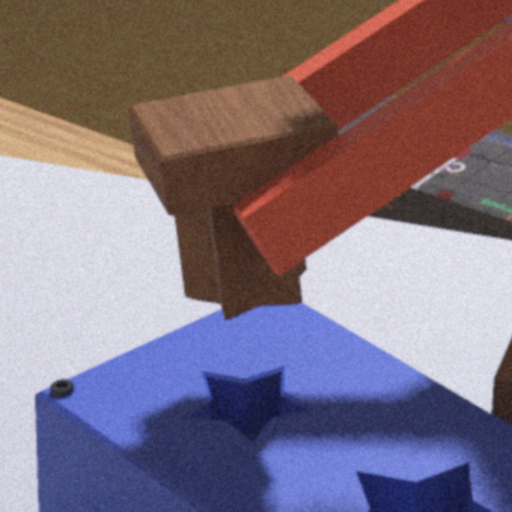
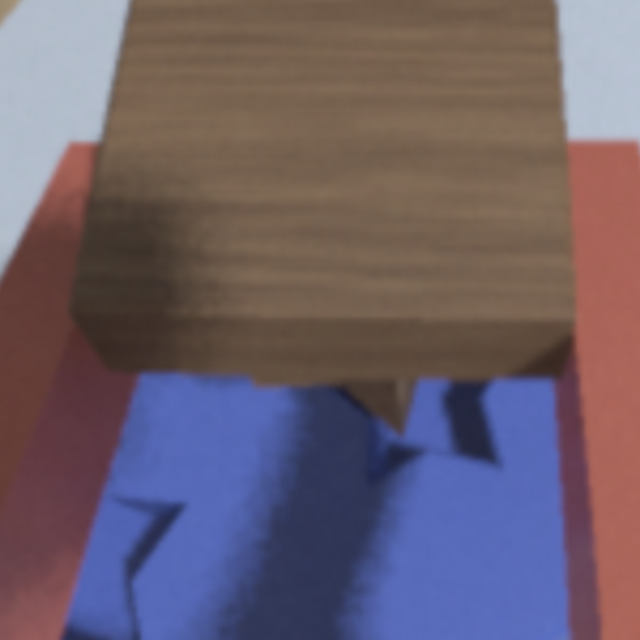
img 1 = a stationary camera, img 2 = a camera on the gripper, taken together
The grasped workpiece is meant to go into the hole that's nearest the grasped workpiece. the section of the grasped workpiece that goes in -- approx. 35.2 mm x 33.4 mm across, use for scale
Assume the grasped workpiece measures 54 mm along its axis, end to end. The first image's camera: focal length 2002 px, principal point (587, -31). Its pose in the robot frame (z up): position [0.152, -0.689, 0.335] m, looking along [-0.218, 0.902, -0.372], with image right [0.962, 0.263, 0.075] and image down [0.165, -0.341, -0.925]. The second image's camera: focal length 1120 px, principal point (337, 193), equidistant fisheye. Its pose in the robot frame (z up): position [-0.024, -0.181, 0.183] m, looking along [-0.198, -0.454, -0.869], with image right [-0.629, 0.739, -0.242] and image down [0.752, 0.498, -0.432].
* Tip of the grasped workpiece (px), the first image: (251, 294)
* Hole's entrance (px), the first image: (247, 400)
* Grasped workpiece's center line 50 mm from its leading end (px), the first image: (231, 126)
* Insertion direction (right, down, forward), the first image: [-0.07, 0.93, 0.37]
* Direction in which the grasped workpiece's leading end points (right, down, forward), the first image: [0.06, 0.96, 0.28]
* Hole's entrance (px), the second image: (419, 388)
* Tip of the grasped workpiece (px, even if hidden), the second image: (367, 322)
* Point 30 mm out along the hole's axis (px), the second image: (383, 331)
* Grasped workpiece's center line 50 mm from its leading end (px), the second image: (333, 118)
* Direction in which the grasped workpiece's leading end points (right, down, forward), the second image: [0.09, 0.52, 0.85]
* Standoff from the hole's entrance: 35.5 mm
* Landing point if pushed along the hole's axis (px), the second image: (412, 391)
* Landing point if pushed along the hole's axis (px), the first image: (250, 402)
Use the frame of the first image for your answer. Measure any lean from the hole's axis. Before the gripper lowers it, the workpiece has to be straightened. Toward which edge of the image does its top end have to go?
Right
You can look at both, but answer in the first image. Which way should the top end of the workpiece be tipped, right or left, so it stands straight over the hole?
It should be tipped right.
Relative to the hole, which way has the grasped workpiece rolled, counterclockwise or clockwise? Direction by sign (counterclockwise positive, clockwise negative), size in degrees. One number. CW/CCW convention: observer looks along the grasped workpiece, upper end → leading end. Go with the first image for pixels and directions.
-26
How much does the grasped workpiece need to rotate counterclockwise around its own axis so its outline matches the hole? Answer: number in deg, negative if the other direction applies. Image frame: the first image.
+26
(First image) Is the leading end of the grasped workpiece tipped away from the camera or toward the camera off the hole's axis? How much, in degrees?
Toward, 7°
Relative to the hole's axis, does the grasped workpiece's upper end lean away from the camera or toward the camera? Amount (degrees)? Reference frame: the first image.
Away, 7°
